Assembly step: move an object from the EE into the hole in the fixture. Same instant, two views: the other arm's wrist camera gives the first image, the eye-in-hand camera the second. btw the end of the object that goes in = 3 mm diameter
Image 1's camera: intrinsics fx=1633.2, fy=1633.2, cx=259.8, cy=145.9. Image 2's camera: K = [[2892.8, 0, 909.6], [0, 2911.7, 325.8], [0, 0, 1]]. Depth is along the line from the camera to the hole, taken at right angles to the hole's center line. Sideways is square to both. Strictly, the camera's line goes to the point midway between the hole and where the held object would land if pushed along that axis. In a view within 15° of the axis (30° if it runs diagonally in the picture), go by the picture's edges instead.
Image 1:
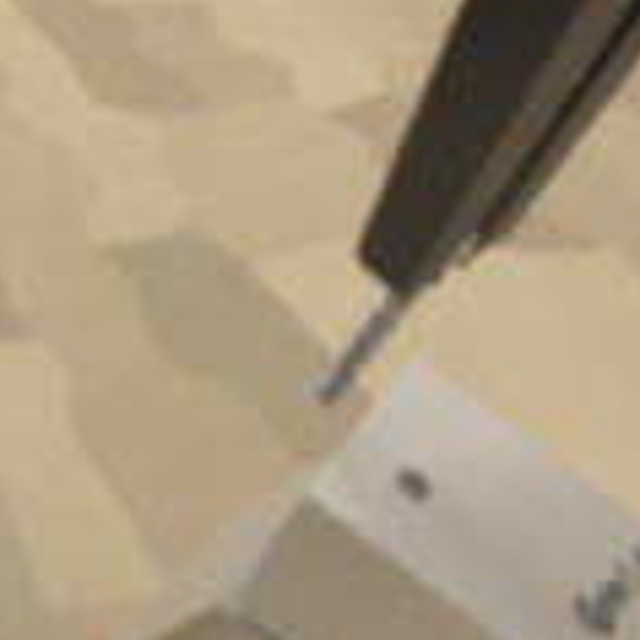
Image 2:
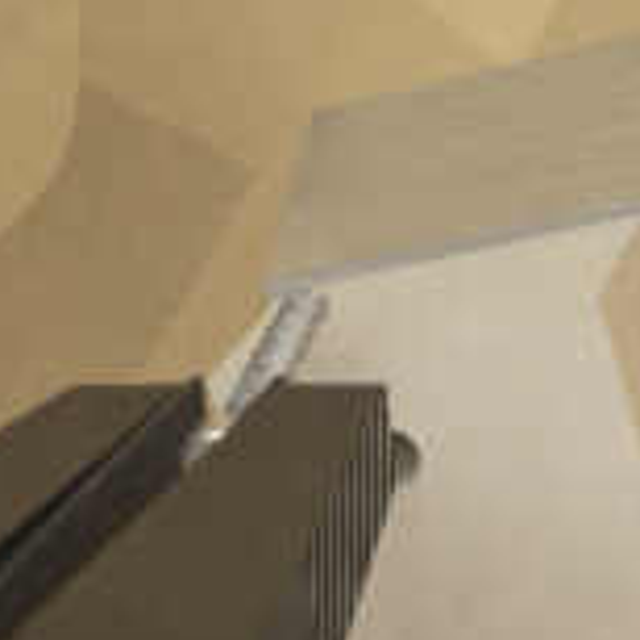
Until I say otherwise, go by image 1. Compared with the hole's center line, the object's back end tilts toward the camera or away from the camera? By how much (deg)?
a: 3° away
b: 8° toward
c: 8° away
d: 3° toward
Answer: a

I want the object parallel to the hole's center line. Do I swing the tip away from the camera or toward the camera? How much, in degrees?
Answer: Away, 3°

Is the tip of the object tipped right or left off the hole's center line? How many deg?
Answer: Left, 5°

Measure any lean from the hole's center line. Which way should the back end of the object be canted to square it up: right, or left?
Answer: It should be canted left.
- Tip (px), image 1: (321, 397)
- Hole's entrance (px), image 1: (415, 482)
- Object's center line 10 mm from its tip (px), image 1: (374, 330)
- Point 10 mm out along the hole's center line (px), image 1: (462, 416)
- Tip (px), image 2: (306, 303)
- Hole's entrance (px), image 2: (389, 459)
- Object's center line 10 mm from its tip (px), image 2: (273, 367)
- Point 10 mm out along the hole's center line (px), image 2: (349, 519)
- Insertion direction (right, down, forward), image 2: [0.08, -0.32, 0.94]
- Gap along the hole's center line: 0.26 cm
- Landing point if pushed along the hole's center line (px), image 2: (318, 290)
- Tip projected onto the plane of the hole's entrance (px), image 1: (310, 414)

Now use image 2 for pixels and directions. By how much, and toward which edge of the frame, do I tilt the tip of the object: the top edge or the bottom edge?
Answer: 4° toward the bottom edge

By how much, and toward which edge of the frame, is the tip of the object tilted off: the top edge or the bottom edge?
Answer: 4° toward the top edge

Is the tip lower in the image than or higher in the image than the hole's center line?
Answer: Higher

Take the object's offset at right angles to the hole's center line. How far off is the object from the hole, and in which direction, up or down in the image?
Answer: 11.3 mm up
